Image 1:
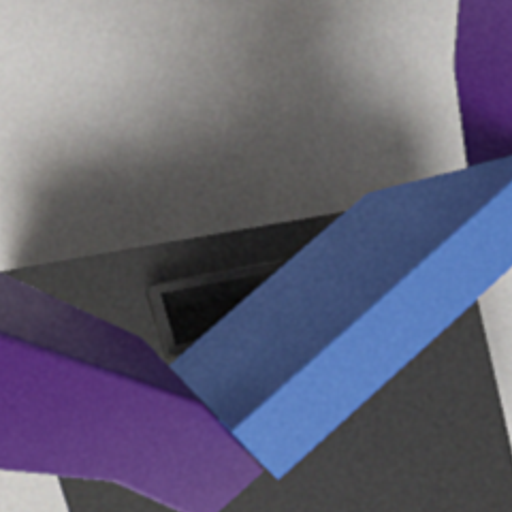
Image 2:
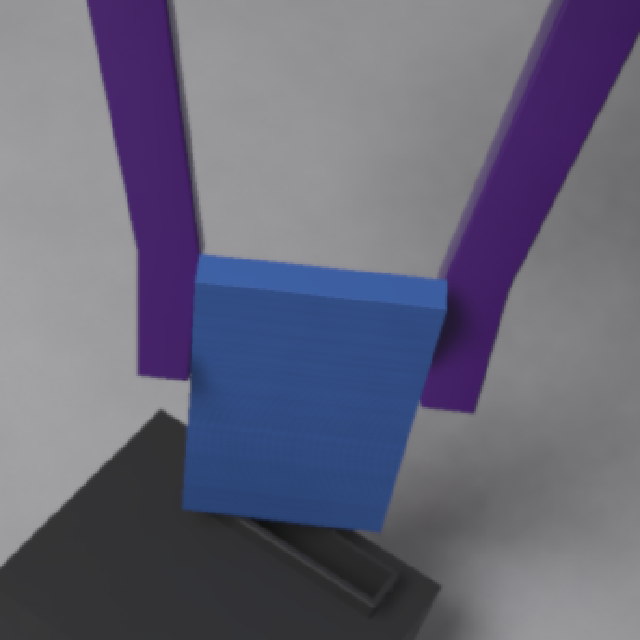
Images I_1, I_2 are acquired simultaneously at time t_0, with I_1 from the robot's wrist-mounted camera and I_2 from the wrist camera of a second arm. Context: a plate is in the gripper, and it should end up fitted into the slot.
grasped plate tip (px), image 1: [282, 295]
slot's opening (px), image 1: [303, 292]
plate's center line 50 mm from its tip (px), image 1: [354, 303]
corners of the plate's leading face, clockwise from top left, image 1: [166, 368], [366, 193], [392, 226], [196, 399]
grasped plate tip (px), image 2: [282, 508]
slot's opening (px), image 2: [295, 530]
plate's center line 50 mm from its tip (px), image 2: [306, 371]
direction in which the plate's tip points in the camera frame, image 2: [0.00, 0.53, 0.85]
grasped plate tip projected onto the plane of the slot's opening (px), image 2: [278, 520]
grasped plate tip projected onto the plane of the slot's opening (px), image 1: [277, 298]

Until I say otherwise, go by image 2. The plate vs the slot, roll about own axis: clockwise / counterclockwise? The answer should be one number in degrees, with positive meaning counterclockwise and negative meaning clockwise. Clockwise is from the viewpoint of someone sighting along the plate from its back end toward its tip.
+29

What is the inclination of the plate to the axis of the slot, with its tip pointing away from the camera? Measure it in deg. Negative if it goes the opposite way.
+6

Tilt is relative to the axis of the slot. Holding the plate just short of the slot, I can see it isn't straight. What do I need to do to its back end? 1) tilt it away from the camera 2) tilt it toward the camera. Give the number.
1

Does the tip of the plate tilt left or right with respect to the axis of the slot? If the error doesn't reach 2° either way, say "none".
right

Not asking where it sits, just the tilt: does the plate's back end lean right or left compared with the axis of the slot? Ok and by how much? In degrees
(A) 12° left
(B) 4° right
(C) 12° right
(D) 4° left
D

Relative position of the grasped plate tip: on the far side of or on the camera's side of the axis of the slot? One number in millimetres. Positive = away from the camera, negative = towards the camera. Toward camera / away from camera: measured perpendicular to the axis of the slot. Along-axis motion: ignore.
+1.2

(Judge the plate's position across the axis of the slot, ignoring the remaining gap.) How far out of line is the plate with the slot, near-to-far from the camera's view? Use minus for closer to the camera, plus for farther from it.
+1.2 mm

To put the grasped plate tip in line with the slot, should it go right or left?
right

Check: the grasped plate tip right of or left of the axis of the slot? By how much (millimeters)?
left, 4.4 mm
